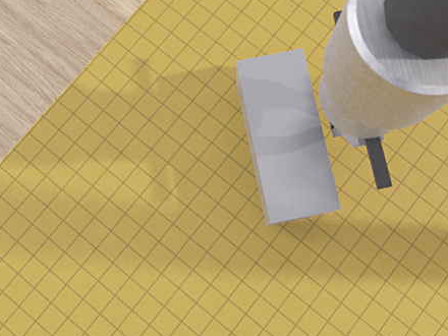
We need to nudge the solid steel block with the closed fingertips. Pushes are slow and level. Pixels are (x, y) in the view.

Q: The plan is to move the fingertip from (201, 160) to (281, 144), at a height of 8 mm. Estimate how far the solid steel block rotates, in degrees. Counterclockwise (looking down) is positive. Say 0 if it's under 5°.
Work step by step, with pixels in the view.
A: In the view, it goes mostly right.
The center of mass is at (283, 140). Projected to the push's height, it's at (281, 145).
The push's line passes through the center of mass.
Pushing right, through the center of mass, slides it with almost no turn.
Answer: 0
